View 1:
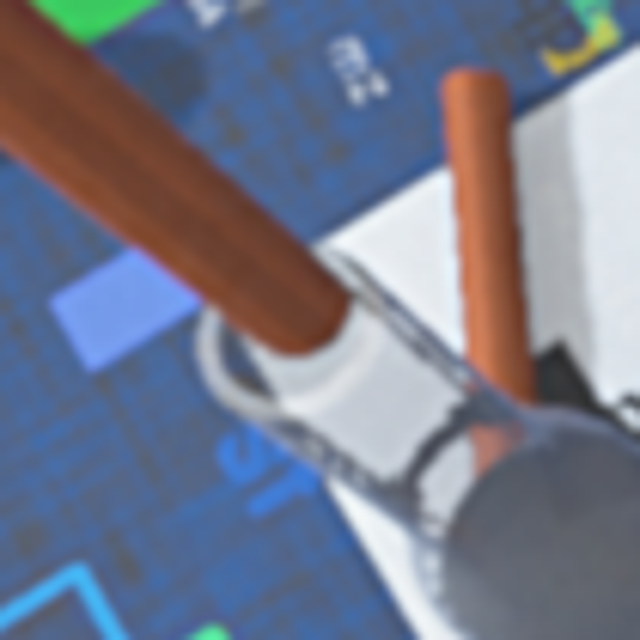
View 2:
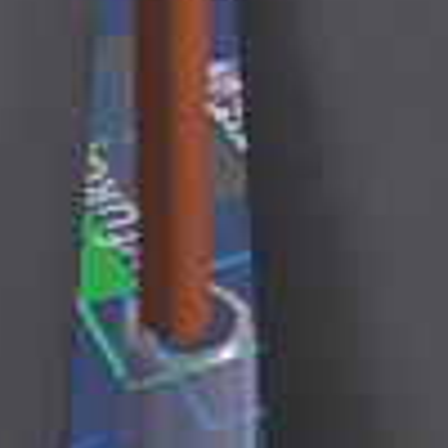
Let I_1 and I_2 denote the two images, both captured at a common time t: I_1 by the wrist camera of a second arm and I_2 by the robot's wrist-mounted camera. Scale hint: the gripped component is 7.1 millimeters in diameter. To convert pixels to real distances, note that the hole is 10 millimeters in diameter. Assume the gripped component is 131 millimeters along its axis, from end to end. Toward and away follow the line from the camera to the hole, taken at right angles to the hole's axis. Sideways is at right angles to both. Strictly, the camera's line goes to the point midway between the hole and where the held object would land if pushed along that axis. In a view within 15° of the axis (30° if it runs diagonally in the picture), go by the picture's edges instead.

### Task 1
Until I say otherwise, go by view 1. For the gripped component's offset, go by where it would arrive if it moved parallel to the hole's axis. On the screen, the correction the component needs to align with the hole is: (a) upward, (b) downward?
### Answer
(b) downward

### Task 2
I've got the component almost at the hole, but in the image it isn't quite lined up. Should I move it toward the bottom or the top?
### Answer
bottom

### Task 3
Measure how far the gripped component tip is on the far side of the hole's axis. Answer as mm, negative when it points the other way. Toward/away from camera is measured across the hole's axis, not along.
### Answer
-0.2
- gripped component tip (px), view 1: (301,310)
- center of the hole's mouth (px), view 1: (289,329)
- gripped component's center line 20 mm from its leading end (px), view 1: (162,195)
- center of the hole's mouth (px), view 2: (186,319)
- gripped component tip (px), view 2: (174,315)
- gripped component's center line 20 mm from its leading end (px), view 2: (171,128)
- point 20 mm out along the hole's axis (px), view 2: (185,133)
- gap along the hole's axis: 1.0 mm
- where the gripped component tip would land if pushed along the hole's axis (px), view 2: (174,324)
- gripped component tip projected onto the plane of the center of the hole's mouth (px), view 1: (307,316)
